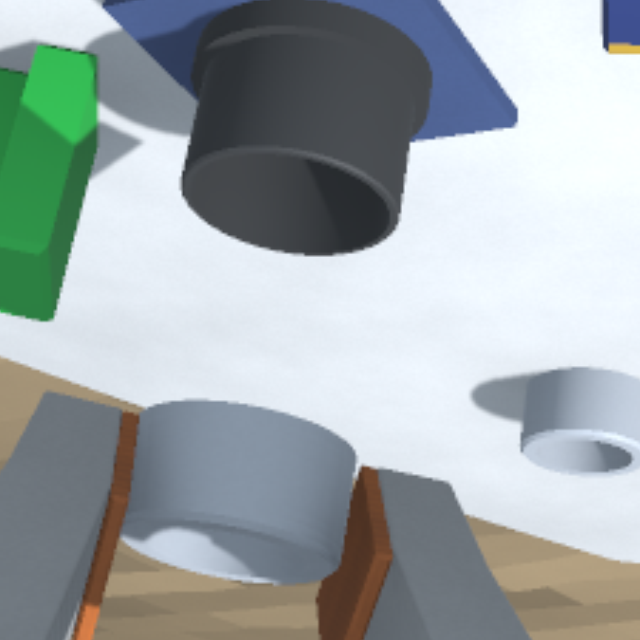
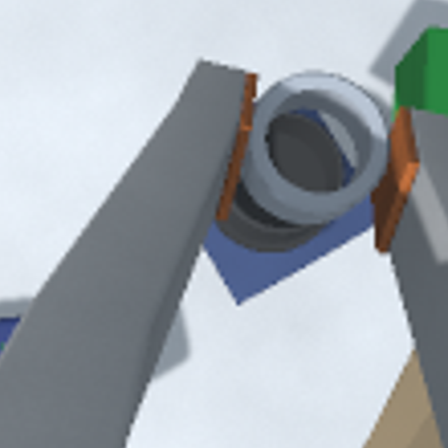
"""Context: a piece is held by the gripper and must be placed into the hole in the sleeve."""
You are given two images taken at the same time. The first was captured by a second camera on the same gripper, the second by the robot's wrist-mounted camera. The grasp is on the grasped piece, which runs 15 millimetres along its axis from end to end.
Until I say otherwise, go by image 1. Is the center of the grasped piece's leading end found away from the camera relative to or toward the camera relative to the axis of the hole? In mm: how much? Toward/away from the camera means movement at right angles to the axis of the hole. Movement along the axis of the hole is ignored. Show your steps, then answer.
Image 1: leading end at (245, 442), hole at (288, 206)
Image 2: leading end at (306, 156), hole at (282, 170)
Let g be the gap along the axis, d the offset away from image 1's camera, and s the offset to the right in image 1
s ≈ 0.1 mm
In image 1 it looks 30.4 mm out along the axis: 0.89 g + 0.46 d = 30.4
In image 2 it looks 5.1 mm out along the axis: 0.26 g + 0.83 d - 0.49 s = 5.1
Solving: g = 36.9 mm, d = -5.4 mm
Answer: 5.4 mm toward
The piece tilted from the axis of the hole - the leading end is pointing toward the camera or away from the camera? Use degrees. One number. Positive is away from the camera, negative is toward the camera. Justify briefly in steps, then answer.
If it were straight, the piece would be seen about 72° from end-on
It's seen about 71° from end-on
Its rear end leans 72 - 71 = 1° toward the camera, so its leading end points away from the camera
Answer: 1
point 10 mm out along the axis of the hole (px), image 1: (277, 270)
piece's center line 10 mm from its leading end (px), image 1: (231, 517)
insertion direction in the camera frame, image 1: [0.18, -0.85, 0.49]
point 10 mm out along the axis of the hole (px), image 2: (288, 161)
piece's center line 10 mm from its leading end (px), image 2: (315, 145)
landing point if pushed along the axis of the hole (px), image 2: (280, 190)
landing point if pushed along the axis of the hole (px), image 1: (292, 189)
